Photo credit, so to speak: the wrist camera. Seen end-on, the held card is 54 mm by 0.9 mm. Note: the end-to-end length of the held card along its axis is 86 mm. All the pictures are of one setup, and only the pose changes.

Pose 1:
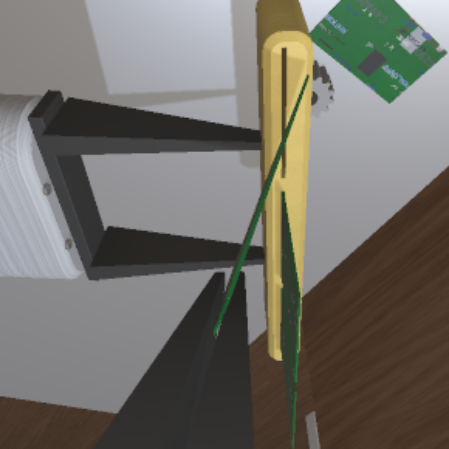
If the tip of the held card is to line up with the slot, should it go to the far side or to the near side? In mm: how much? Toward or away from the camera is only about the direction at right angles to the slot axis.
Near side, 4.2 mm
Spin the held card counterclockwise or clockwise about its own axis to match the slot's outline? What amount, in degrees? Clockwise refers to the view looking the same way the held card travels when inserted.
Counterclockwise, 16°
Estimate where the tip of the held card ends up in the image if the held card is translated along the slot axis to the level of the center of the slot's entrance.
(283,129)

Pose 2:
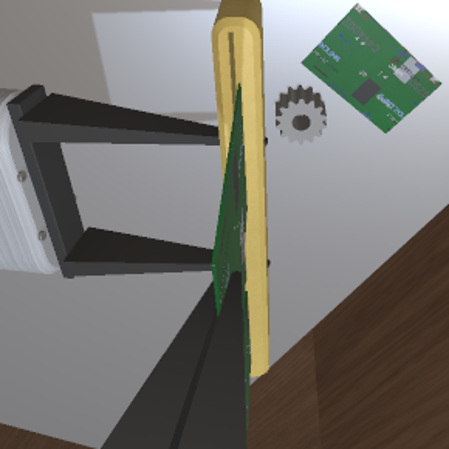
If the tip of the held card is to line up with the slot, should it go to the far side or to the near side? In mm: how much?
Near side, 12.6 mm
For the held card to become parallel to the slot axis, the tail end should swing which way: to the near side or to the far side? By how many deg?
Near side, 2°
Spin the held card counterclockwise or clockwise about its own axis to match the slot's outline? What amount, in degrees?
0°
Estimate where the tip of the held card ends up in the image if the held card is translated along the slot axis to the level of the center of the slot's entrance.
(244,137)

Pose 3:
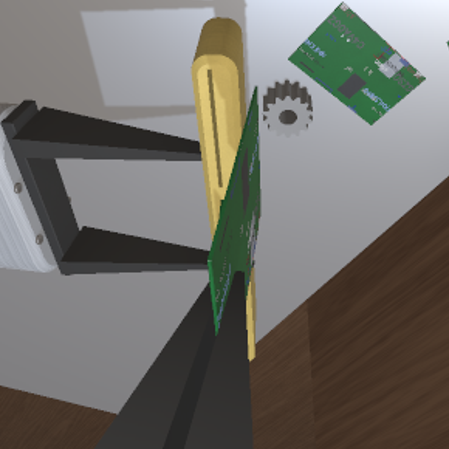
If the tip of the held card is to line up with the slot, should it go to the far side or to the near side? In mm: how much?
Far side, 3.4 mm
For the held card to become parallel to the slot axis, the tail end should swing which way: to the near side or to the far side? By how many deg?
Far side, 4°
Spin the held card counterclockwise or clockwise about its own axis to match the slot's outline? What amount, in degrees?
0°
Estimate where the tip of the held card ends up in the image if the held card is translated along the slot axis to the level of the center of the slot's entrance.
(259,130)

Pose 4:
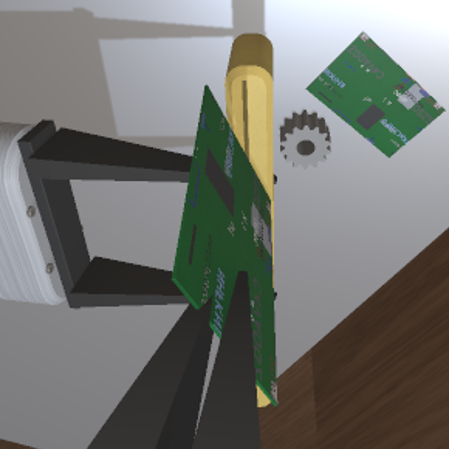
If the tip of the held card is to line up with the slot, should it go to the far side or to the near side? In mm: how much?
Far side, 2.5 mm
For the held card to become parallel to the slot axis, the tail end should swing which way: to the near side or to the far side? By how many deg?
Near side, 3°
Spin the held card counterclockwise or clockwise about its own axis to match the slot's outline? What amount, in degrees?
Clockwise, 23°
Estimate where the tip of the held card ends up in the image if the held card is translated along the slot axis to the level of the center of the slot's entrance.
(240,143)
